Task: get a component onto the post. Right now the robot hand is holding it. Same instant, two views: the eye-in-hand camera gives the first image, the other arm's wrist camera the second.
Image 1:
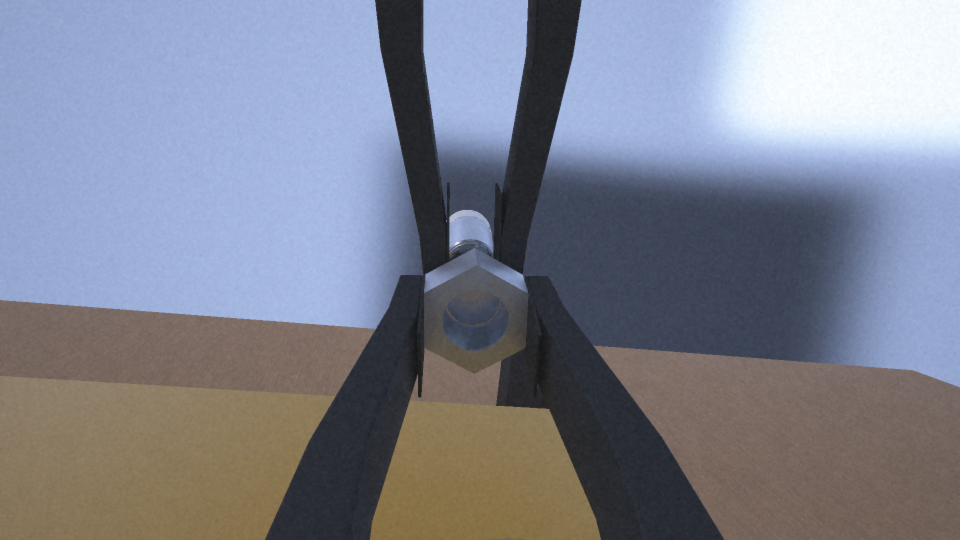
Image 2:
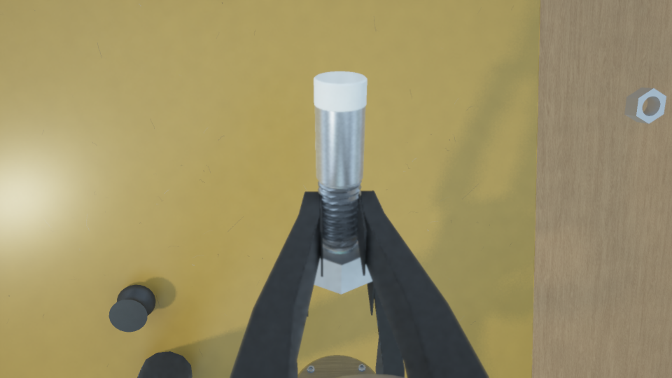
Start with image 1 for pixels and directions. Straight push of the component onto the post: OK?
Yes. It's lined up and straight, so push it straight on.
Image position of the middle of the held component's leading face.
(473, 300)
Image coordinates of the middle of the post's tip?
(473, 300)
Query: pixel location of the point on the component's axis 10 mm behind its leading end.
(474, 312)
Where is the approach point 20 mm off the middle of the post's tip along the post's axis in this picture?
(475, 325)
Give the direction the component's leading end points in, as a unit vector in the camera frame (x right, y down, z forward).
[-0.04, -0.34, 0.94]
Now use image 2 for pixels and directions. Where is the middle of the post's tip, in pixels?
(339, 240)
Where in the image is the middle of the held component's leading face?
(339, 241)
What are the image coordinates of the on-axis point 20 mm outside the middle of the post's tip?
(338, 273)
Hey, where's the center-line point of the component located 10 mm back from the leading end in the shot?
(339, 258)
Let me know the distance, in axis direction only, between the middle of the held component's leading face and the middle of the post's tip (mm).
0.2
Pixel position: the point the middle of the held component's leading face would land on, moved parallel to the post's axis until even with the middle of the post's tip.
(339, 240)
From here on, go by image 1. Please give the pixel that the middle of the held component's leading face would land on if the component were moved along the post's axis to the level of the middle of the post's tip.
(473, 299)
